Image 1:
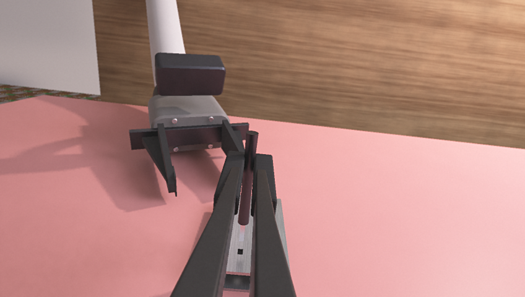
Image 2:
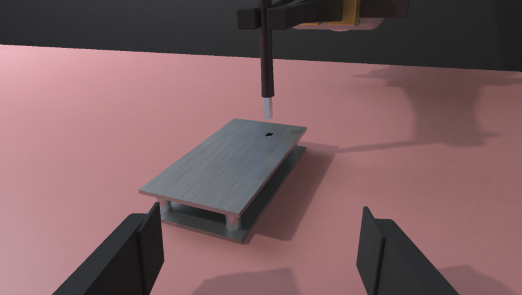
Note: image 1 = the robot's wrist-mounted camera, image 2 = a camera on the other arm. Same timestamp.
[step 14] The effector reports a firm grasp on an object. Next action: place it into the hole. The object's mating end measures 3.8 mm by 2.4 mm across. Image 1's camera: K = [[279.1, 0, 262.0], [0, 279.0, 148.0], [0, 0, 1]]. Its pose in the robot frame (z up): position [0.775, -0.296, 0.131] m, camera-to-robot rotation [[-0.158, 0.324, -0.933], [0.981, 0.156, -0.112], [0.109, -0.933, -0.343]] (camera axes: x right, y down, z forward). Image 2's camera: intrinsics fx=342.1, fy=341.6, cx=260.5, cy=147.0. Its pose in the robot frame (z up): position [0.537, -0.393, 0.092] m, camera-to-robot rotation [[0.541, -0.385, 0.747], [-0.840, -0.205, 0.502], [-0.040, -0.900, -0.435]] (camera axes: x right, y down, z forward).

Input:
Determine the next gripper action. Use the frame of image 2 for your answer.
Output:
It's lined up and straight, so slide it straight in.
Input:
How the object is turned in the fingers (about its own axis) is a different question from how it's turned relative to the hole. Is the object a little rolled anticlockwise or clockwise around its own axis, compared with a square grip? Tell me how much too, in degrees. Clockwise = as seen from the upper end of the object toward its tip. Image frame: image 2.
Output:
Hard to tell from this view: probably between 9° clockwise and 34° anticlockwise. A closer look or another angle would help.
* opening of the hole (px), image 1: (240,251)
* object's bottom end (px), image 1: (241,239)
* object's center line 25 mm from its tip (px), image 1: (245,196)
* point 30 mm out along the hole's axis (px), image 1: (245,201)
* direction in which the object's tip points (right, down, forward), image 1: [-0.11, 0.93, 0.34]
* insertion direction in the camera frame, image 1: [-0.11, 0.93, 0.34]
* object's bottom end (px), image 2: (268,118)
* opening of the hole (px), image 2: (269,134)
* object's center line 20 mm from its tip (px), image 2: (267,74)
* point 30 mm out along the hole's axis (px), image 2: (267,69)
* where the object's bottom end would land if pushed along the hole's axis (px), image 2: (269,134)
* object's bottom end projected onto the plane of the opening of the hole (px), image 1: (240,251)
